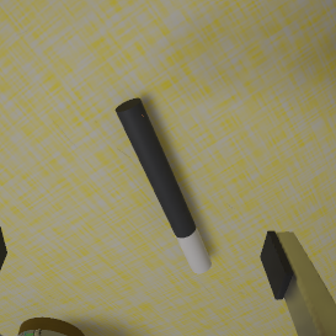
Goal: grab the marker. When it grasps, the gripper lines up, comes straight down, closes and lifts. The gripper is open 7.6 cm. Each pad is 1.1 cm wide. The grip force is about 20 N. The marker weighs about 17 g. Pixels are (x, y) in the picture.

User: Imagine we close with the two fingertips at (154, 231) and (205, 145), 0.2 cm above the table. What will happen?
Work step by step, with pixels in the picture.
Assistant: Way in: clear.
The fingers overlap it by 1.4 cm from their tips.
Width at the pads: 2.9 cm
Once gripped, the pads press on it head-on.
Weight: about 17 g
Center of mass: (170, 198), 0.6 cm horizontally from the middle of where it's gripped
The pads can hold that.
Answer: It's held firmly, and lifts cleanly.
